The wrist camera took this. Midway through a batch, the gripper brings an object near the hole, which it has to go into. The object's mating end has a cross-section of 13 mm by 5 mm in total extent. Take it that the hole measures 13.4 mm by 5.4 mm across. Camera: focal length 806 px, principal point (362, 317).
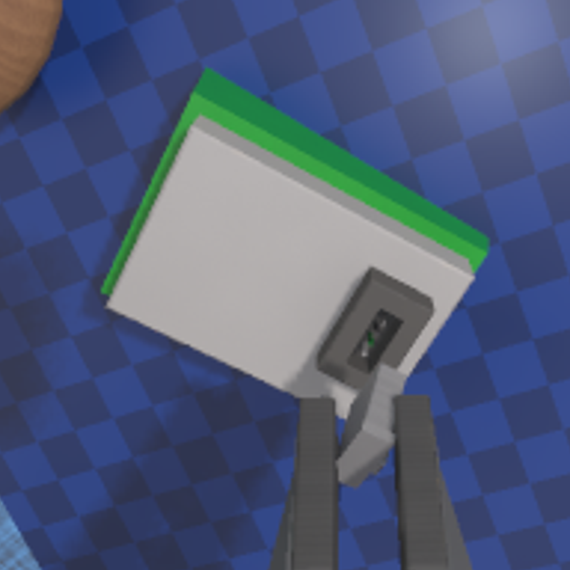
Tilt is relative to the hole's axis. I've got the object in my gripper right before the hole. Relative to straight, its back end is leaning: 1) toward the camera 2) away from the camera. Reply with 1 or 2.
2

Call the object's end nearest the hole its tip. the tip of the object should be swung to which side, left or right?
left

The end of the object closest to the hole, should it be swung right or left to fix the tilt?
It should be swung left.

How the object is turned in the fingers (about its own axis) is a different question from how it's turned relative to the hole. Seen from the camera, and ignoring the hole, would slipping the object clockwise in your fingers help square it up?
No

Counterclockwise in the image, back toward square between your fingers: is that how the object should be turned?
Yes

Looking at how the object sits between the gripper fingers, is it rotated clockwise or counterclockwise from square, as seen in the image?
Clockwise
